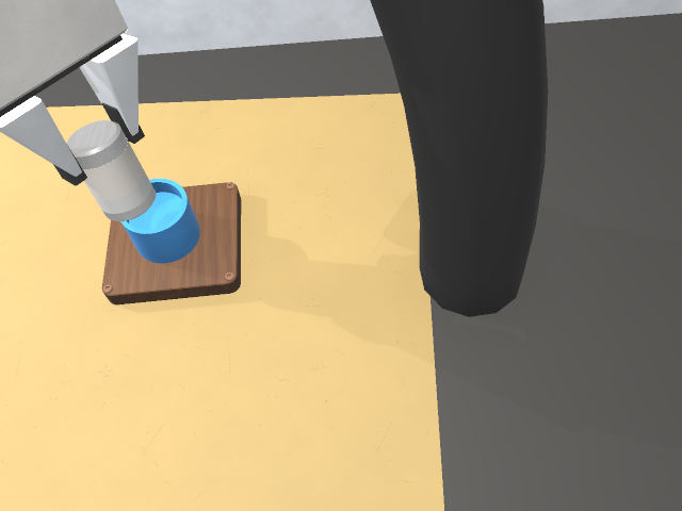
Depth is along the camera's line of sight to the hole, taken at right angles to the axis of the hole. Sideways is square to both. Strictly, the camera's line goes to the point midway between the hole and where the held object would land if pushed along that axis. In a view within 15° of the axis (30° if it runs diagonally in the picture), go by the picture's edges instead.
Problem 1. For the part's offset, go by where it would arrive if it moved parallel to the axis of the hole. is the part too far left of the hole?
yes
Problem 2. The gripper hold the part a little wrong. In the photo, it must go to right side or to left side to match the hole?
Right side
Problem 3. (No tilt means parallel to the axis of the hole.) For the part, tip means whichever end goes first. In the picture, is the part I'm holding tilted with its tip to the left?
No
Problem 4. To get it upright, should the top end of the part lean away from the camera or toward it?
toward
